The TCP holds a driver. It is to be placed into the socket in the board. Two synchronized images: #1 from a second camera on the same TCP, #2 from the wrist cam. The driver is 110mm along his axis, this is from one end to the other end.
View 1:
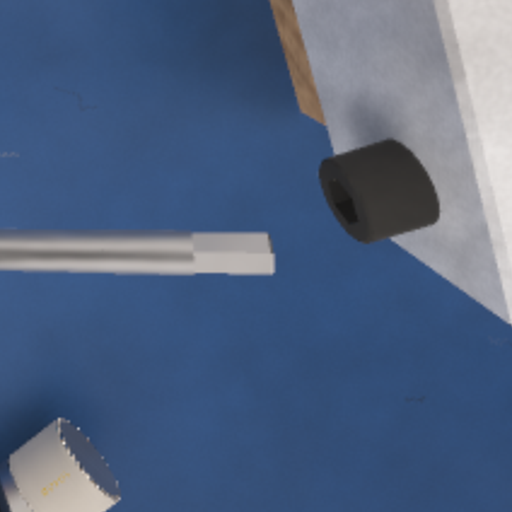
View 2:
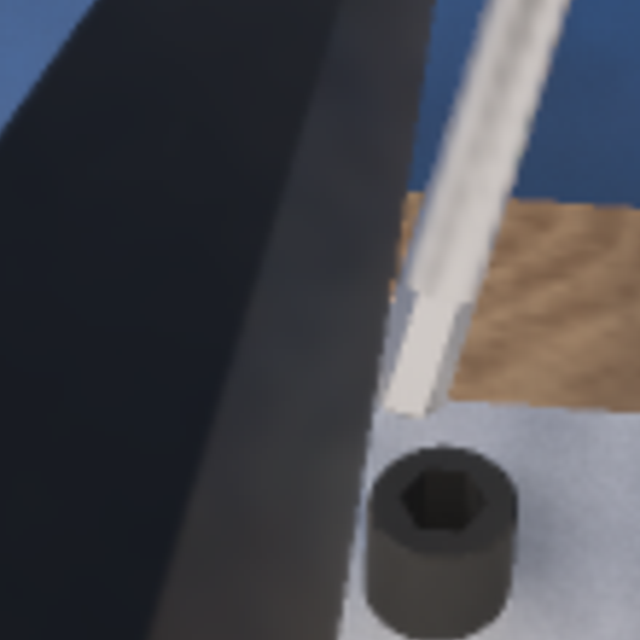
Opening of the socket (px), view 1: [342, 201]
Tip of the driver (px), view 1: [271, 254]
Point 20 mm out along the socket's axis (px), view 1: [197, 245]
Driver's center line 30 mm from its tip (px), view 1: [49, 250]
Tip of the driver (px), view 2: [403, 400]
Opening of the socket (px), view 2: [443, 499]
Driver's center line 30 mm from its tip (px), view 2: [514, 45]
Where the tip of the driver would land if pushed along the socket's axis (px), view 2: [396, 510]
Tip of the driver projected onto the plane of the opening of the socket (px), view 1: [355, 229]
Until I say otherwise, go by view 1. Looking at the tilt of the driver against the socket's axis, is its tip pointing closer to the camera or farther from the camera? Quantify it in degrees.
Closer, 7°
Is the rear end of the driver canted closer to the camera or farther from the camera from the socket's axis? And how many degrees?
Farther, 7°
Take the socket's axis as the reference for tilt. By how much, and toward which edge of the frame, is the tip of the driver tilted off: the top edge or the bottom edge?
18° toward the bottom edge
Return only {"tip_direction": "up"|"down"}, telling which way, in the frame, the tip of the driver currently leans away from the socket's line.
{"tip_direction": "down"}
